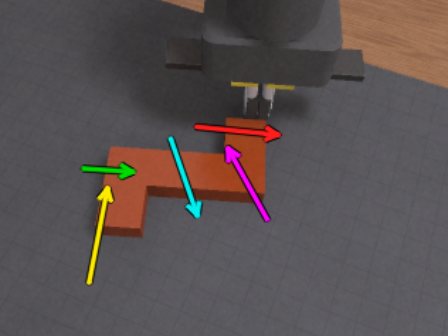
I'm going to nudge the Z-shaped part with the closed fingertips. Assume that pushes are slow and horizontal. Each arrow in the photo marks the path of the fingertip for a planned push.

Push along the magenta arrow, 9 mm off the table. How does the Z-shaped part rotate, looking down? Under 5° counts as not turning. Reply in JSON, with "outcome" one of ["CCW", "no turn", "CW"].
{"outcome": "CCW"}
